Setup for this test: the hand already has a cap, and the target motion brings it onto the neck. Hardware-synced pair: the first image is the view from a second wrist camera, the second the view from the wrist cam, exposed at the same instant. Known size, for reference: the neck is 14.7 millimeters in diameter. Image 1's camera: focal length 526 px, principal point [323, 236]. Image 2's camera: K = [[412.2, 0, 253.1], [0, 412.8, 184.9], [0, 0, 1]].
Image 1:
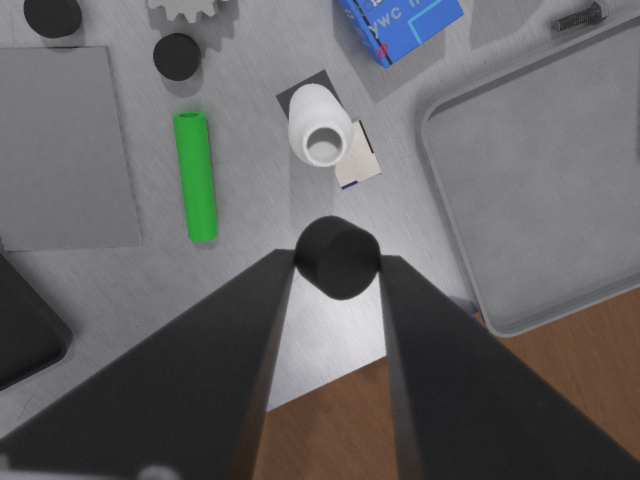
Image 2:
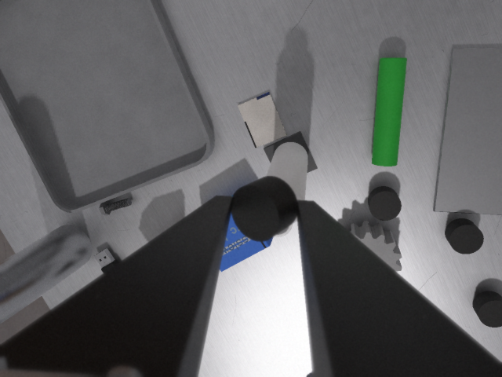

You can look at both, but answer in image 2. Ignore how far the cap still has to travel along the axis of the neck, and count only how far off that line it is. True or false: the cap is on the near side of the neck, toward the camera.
True
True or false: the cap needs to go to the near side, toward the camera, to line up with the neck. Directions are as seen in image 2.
False
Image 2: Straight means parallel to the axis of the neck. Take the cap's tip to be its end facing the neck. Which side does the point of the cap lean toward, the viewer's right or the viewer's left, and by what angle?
The viewer's right, 27°
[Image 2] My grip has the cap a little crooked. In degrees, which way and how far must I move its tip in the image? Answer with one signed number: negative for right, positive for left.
27°
